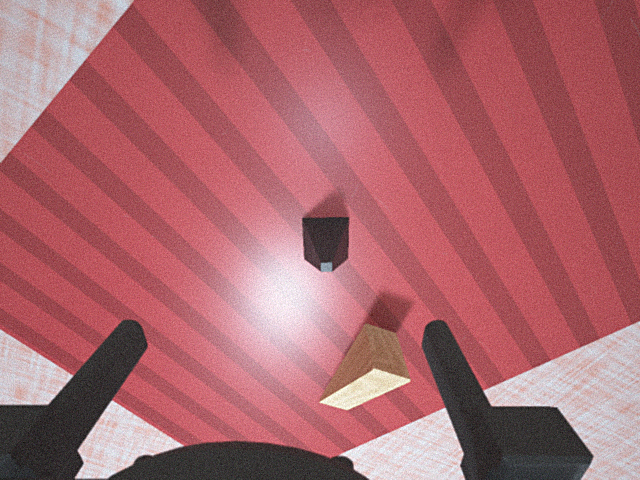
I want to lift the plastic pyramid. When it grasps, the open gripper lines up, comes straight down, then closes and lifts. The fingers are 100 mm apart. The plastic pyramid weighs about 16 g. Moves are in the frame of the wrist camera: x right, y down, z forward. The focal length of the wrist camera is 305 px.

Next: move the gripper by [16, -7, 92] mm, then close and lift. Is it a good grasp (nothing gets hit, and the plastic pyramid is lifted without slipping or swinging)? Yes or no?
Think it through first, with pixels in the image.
Open fingertips: [249, 280] and [399, 280]
Their height above the table: 25 mm
Way in: clear.
Between the pads: nothing. They close 3 mm to the side of it.
Answer: No
